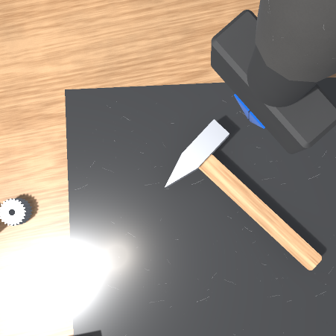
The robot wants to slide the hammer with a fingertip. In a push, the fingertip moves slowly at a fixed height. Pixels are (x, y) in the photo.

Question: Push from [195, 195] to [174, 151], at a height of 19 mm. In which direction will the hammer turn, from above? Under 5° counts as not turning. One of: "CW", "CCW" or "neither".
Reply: CW
